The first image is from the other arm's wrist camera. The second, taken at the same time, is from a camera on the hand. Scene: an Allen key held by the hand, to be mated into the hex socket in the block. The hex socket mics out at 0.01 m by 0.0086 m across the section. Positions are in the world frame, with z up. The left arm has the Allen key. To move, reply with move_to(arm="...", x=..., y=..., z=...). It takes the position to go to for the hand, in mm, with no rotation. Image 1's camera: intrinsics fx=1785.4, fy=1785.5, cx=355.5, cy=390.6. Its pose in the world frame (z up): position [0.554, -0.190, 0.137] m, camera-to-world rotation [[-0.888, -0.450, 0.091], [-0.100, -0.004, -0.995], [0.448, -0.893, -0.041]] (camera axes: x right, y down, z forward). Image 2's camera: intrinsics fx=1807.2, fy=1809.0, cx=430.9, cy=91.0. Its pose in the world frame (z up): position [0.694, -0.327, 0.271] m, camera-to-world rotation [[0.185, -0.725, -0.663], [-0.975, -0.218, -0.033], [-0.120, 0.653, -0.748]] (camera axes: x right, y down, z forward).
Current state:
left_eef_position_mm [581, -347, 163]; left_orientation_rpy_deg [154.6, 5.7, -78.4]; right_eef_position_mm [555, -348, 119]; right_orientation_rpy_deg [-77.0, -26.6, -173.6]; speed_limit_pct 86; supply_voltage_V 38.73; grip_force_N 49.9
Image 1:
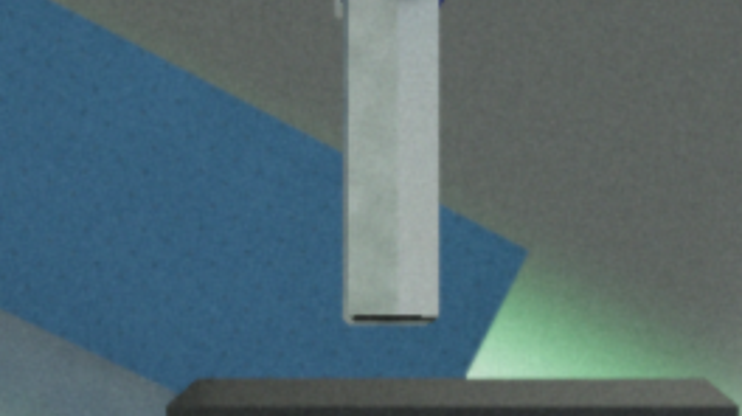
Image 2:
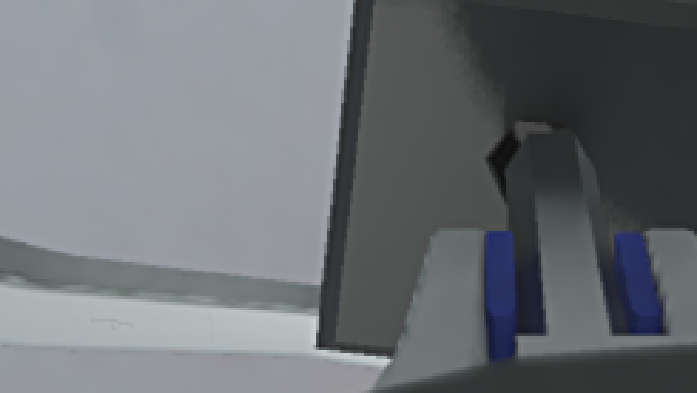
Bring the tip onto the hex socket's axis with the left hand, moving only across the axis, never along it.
move_to(arm="left", x=580, y=-346, z=164)
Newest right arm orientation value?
[-77.0, -26.6, -173.6]
